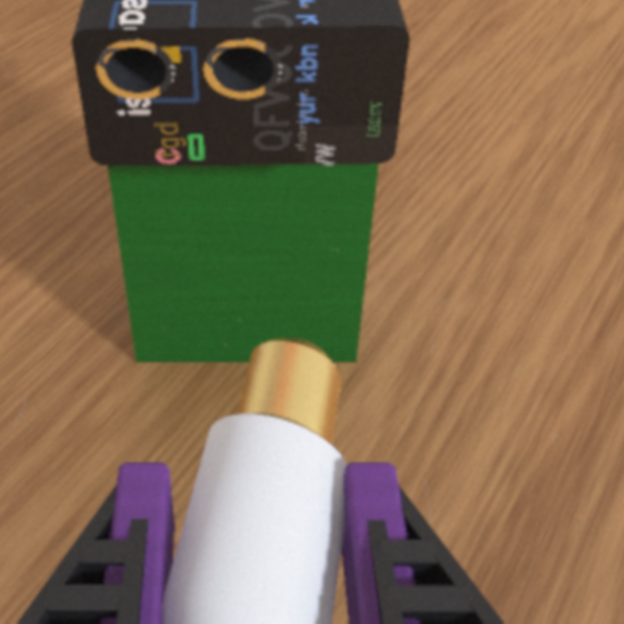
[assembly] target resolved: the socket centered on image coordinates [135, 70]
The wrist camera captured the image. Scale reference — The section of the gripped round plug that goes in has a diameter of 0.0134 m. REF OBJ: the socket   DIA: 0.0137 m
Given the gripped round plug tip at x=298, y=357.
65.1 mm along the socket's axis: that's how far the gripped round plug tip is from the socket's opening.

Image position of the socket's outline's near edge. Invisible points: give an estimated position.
x=135, y=46
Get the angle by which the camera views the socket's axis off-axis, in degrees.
42 deg
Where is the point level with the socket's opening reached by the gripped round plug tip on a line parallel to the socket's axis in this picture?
x=278, y=62
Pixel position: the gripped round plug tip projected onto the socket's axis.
x=87, y=364
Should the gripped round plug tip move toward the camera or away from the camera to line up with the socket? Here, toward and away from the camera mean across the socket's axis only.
away
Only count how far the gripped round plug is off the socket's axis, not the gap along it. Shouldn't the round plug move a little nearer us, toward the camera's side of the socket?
No
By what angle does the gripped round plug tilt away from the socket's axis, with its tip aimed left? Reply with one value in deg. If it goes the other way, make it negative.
-15
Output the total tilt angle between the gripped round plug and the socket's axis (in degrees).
15 deg
